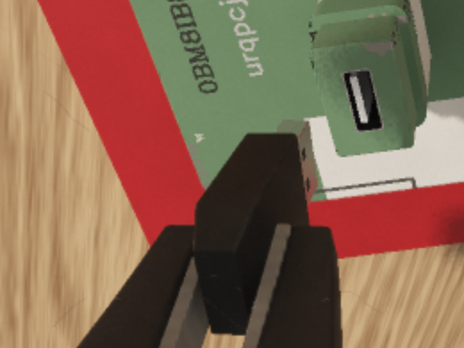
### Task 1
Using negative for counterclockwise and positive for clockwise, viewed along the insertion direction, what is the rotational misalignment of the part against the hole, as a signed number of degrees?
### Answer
+7.1°
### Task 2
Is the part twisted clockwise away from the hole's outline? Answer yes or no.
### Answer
Yes
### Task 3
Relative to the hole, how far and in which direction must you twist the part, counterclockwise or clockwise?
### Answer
Twist it 7.1° counterclockwise.
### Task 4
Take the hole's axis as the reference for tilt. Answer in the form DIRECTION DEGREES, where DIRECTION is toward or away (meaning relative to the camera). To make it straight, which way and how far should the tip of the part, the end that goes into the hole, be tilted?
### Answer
toward 1.5
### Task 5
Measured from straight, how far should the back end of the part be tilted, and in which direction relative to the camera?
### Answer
1.5°, away from the camera
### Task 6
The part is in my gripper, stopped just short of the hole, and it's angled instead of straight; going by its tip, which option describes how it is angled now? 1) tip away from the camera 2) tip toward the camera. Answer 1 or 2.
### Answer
1
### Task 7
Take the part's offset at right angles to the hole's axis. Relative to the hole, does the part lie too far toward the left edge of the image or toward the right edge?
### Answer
It lies too far toward the left edge.
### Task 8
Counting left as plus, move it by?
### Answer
-8.0 mm
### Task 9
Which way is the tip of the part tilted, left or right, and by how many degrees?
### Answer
Right, 5.1 degrees
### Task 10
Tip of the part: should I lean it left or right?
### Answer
Left.
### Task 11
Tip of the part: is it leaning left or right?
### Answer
Right.
